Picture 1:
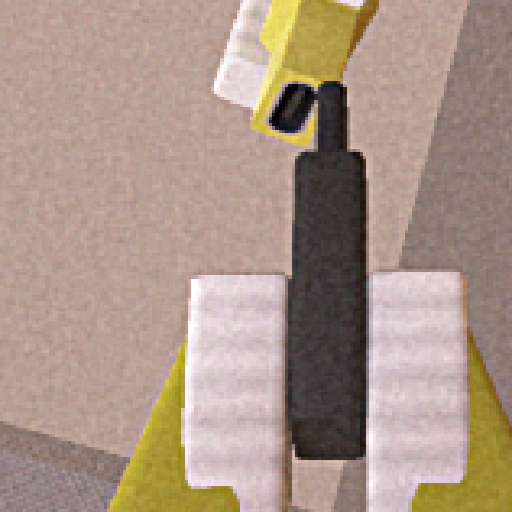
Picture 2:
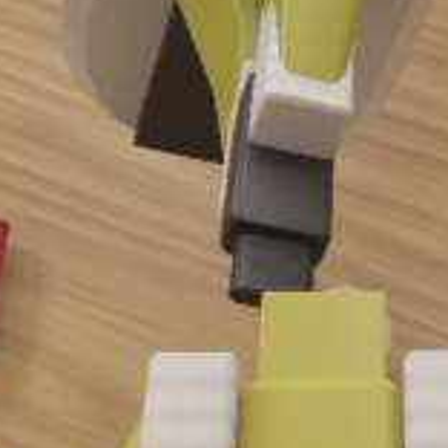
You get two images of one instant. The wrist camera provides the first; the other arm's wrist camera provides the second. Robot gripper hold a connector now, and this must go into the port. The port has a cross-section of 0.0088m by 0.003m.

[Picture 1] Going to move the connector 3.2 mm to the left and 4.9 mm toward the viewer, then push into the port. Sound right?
Not yet. That move goes the wrong way. Tilt the connector's tail end 13° to the left, pivoting on its tip. Twist it 18° clockwise, as seen from its tail end. Shift the connector 3.2 mm to the left and 4.9 mm away from the viewer. Then guide it straight in.
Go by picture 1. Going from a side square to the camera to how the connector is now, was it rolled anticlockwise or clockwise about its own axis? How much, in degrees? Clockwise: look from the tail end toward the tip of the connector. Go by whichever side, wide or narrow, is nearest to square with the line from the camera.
anticlockwise, 2°
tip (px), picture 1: (332, 103)
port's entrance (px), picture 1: (293, 108)
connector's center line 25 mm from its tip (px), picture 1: (329, 396)
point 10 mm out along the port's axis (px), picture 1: (264, 207)
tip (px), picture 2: (270, 303)
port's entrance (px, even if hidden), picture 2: (325, 305)
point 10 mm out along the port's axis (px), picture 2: (327, 209)
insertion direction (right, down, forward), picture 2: [0.02, 0.77, -0.64]
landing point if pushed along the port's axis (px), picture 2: (269, 317)
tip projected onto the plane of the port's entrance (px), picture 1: (336, 89)
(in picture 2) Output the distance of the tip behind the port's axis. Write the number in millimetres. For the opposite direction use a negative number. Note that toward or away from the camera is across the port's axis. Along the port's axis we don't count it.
2.9
